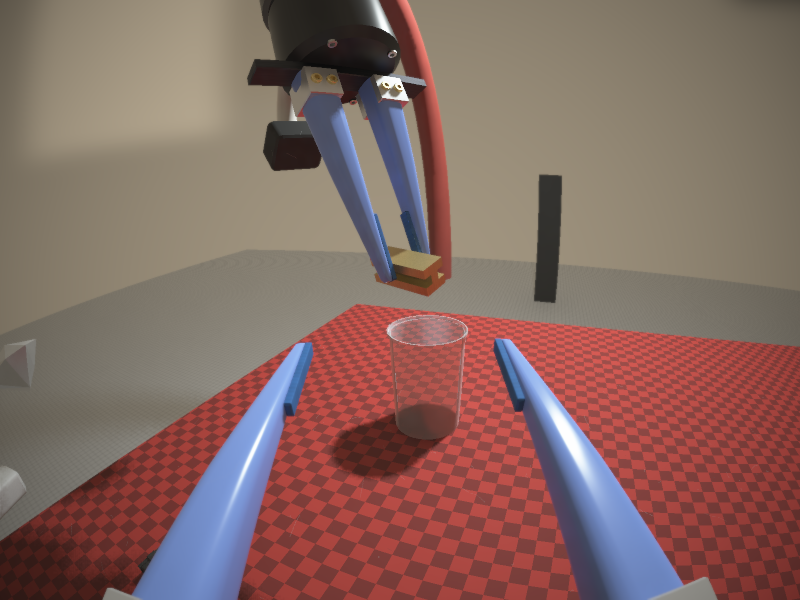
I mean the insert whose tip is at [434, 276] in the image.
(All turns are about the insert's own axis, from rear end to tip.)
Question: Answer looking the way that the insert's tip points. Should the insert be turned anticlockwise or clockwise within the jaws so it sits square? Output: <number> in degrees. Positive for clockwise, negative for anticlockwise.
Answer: -18.0
